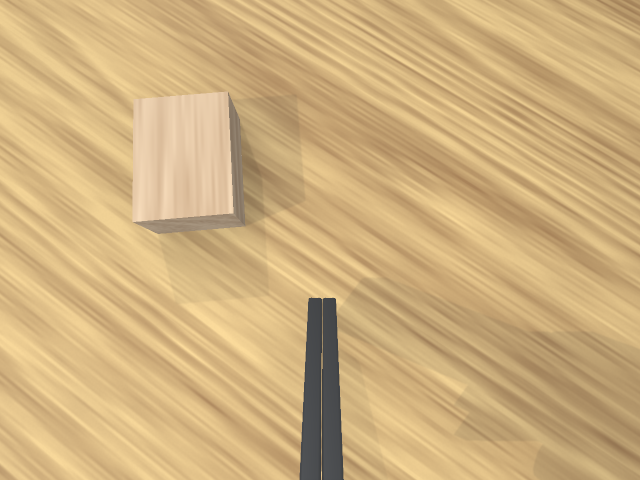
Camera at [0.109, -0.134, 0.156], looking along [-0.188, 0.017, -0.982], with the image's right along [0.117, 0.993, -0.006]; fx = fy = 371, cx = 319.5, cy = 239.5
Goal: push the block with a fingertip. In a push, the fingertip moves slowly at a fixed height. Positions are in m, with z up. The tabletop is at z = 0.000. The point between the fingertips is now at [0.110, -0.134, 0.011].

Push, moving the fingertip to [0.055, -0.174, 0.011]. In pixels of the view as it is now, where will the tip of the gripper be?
[209, 188]

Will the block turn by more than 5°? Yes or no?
No
